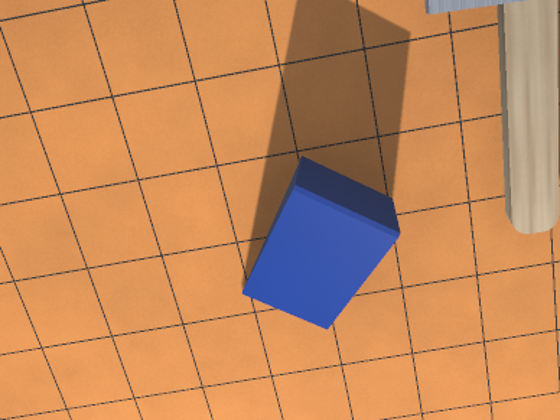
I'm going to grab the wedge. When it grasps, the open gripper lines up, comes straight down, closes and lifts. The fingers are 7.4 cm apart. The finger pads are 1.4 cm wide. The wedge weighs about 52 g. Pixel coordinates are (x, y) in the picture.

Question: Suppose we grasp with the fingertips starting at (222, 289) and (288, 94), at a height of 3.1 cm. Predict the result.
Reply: The fingers miss it, and close on air.
